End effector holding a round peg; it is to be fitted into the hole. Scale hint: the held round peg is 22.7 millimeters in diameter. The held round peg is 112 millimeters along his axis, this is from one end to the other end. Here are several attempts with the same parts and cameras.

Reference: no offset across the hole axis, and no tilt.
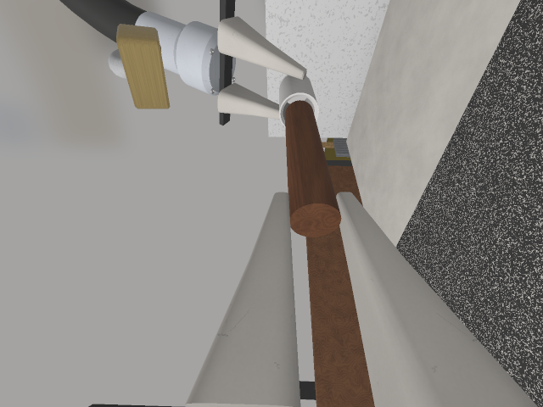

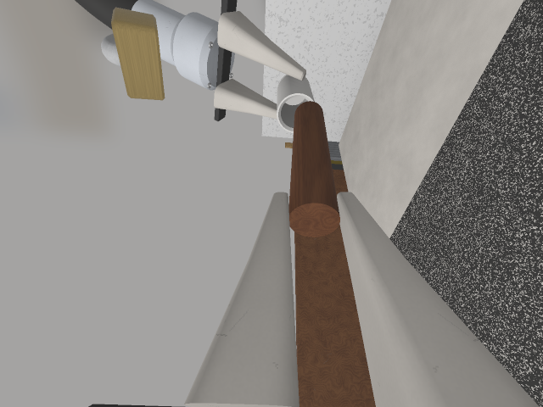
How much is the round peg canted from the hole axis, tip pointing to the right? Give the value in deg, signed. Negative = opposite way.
+4.0

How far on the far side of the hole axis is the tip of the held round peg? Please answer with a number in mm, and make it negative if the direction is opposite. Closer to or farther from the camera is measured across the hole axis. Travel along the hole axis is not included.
+3

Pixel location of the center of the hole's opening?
x=296, y=114

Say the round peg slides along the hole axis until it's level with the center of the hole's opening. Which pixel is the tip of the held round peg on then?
x=308, y=115

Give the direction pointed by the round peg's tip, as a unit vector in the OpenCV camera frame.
[0.10, -0.69, 0.71]

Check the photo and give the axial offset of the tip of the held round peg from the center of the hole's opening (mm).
1 mm

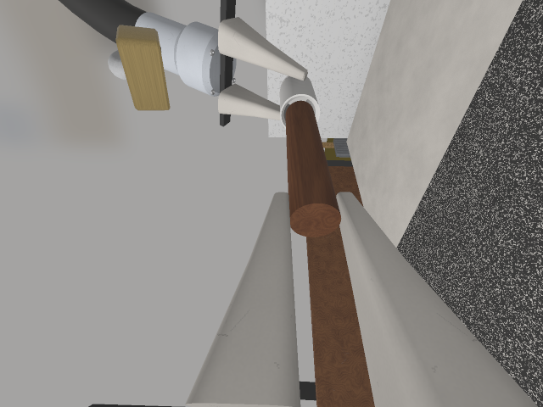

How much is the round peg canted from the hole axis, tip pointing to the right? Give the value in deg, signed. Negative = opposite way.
+0.2

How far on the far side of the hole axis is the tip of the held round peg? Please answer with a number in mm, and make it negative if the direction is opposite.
0

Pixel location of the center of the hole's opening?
x=299, y=115

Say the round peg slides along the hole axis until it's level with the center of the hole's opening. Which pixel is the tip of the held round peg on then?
x=299, y=114

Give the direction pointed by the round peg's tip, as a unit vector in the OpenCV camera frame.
[0.03, -0.70, 0.71]

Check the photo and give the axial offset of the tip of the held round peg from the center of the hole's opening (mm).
1 mm

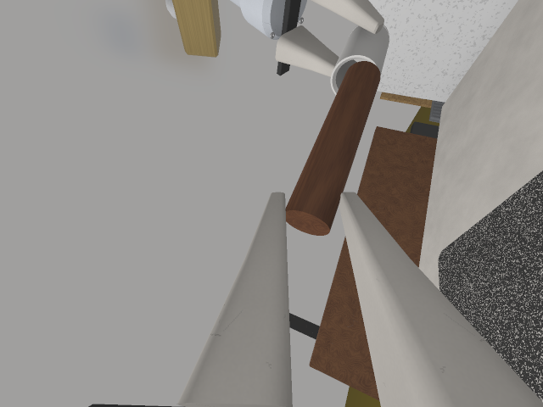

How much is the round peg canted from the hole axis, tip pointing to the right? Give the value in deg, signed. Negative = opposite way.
+1.6

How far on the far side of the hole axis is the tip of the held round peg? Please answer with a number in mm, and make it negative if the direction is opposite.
-3

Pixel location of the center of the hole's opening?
x=353, y=80

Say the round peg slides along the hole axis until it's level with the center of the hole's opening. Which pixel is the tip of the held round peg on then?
x=362, y=77

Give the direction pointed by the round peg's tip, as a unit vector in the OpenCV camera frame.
[0.40, -0.82, 0.41]

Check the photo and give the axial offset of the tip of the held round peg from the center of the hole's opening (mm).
2 mm

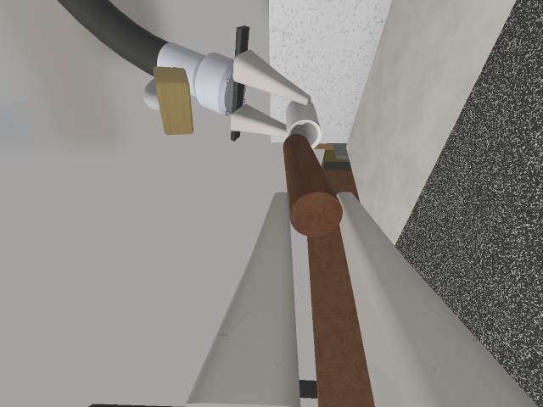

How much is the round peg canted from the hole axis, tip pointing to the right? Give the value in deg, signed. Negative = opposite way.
-3.4

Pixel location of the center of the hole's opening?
x=304, y=136

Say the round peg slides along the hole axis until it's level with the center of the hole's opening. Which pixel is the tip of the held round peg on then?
x=295, y=136

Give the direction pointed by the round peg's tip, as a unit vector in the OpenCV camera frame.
[0.02, -0.48, 0.88]

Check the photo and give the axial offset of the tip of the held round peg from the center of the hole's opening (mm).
19 mm
